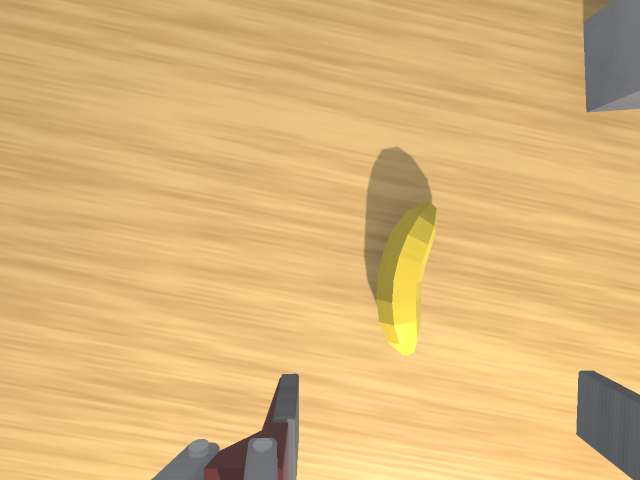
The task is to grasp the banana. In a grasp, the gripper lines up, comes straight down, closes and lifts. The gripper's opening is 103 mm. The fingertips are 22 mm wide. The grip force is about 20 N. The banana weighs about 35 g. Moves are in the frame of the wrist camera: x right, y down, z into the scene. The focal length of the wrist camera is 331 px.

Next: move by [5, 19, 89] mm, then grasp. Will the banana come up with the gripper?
No

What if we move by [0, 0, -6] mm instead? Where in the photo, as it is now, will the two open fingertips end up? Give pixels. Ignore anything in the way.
[297, 415] and [589, 411]
